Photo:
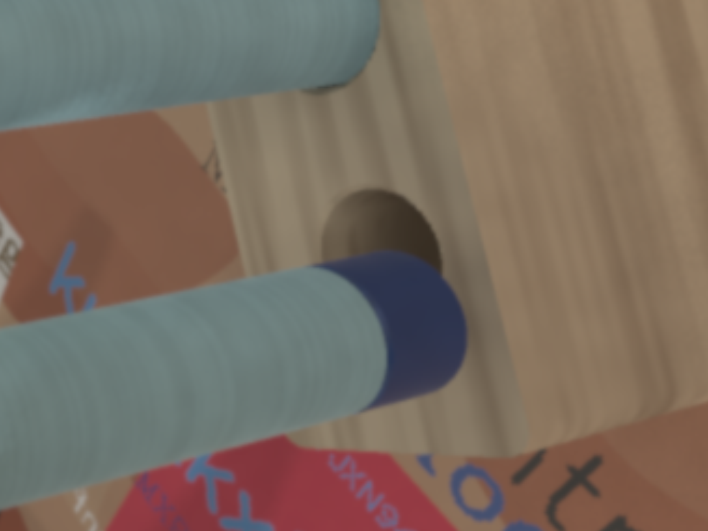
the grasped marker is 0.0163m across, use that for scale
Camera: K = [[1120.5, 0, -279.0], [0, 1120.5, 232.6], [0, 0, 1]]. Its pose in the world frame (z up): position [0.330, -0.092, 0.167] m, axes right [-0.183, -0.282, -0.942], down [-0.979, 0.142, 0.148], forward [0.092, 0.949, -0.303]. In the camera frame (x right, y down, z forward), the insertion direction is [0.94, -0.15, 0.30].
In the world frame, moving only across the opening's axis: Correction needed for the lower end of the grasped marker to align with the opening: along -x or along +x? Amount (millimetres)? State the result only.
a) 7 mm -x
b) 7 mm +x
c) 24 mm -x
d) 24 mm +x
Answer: b
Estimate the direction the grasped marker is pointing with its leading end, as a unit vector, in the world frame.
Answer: [0.00, 0.04, -1.00]
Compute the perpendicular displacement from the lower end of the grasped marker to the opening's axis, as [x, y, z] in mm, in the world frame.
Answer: [7.0, 10.3, 0.0]
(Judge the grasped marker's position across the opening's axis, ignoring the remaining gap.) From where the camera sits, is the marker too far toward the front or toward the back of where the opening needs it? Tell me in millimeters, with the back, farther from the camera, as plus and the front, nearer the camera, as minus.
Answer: -10 mm
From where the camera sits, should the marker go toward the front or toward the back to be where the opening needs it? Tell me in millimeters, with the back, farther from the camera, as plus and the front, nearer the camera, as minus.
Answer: +10 mm
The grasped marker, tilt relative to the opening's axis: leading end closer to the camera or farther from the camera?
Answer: Farther
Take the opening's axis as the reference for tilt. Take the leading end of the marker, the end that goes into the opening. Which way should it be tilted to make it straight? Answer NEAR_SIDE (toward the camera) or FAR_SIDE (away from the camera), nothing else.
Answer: NEAR_SIDE
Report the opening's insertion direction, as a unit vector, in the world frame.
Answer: [0.00, 0.00, -1.00]
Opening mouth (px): [373, 258]
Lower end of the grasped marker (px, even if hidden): [402, 321]
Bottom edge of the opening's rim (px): [395, 326]
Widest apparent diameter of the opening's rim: 141 px
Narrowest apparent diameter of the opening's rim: 115 px
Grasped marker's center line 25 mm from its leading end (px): [227, 363]
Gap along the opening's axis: 9 mm
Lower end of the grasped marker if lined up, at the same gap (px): [314, 270]
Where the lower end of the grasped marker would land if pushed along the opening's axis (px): [464, 307]
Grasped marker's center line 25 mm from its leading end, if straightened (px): [220, 363]
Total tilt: 2°
